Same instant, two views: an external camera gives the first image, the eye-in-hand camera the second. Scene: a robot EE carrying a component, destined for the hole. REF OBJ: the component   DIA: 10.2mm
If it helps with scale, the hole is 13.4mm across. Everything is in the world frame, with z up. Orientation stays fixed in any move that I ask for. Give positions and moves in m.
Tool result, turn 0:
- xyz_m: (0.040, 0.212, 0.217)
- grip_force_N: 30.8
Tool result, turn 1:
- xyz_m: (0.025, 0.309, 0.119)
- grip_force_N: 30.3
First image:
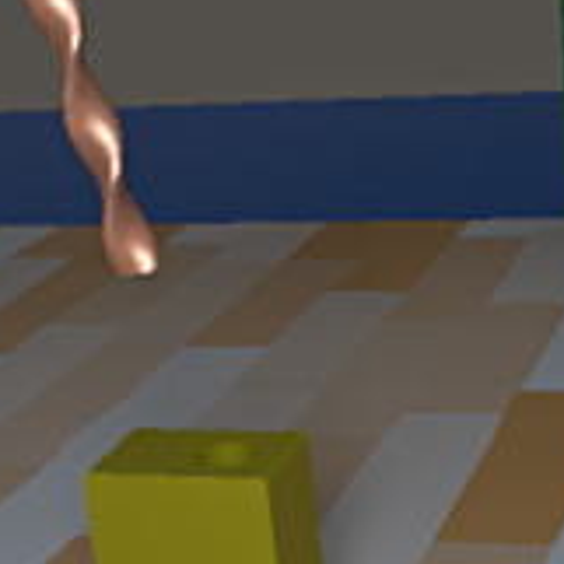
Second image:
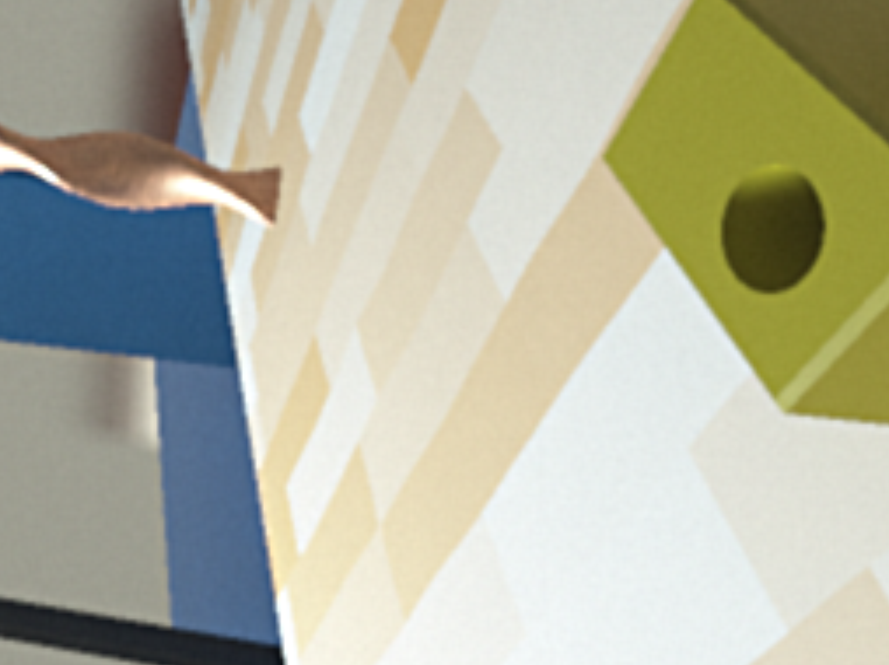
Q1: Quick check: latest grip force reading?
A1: 30.3 N

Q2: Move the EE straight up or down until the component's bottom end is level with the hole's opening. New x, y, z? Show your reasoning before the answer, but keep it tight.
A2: Now at (0.025, 0.309, 0.119)
Move by (0.000, 0.000, -0.044)
x: 0.025 + 0.000 = 0.025
y: 0.309 + 0.000 = 0.309
z: 0.119 - 0.044 = 0.075
Final answer: (0.025, 0.309, 0.075)

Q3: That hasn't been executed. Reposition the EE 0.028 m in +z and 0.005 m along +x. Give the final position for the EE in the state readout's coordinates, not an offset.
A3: (0.030, 0.309, 0.147)
